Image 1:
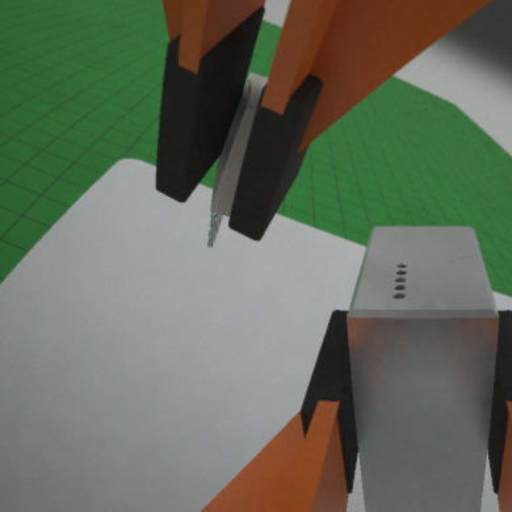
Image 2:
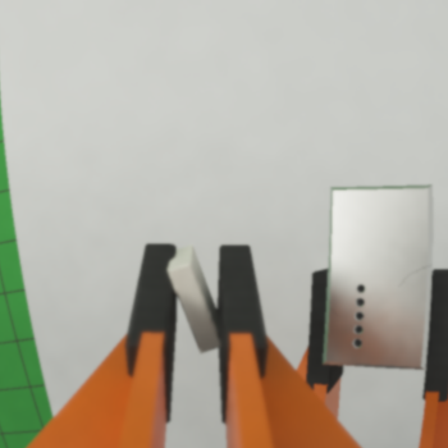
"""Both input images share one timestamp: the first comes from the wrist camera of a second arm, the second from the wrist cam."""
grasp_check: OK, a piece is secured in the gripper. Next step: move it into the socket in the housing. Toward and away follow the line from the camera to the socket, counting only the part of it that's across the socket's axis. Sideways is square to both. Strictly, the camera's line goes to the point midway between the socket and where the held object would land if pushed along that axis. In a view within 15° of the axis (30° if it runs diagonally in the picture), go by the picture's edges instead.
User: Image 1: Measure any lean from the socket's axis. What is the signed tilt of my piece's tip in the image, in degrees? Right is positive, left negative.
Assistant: -24.1°

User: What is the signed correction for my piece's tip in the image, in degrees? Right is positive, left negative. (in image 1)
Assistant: 24.1°

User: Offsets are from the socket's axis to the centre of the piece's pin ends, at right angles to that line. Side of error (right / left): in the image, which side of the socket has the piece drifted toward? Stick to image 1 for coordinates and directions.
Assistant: Left

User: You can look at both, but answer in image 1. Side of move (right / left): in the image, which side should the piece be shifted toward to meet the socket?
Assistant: Right

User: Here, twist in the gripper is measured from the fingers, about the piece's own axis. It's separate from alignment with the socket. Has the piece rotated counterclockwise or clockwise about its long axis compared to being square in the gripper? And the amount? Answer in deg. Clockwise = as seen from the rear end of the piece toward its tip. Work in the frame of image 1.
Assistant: Counterclockwise, 20.5 degrees

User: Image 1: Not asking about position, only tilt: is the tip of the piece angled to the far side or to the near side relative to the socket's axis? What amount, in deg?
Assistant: Far side, 16.6 degrees

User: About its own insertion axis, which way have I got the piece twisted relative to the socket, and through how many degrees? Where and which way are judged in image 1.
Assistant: Counterclockwise, through 20.5 degrees.

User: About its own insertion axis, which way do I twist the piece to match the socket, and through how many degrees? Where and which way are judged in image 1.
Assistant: Clockwise, through 20.5 degrees.

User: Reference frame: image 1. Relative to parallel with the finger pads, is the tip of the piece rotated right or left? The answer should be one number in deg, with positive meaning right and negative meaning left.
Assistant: 0.0

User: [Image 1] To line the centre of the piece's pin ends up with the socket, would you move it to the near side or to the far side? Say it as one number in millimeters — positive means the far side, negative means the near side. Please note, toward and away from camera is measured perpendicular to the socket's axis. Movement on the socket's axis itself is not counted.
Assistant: -14

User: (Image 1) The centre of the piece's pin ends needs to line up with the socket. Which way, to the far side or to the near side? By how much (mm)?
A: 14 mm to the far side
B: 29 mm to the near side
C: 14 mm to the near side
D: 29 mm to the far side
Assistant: C
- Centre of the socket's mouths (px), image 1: (400, 279)
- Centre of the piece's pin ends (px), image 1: (212, 226)
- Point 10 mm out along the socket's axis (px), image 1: (399, 212)
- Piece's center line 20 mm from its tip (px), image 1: (250, 116)
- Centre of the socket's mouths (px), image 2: (359, 316)
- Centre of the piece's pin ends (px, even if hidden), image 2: (196, 274)
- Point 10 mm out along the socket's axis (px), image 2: (349, 324)
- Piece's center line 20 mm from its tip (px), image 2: (195, 302)
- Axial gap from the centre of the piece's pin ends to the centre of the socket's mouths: 6 mm
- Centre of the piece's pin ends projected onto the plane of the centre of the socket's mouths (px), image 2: (209, 272)
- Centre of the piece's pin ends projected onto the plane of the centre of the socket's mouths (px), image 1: (216, 258)
